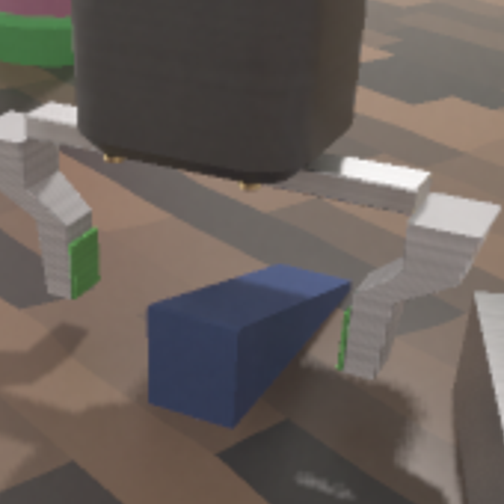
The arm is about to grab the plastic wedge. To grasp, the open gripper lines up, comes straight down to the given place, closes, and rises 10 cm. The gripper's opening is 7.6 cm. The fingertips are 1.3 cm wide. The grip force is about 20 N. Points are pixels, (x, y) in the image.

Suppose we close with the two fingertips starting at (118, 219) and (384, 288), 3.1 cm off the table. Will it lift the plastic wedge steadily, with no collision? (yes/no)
no
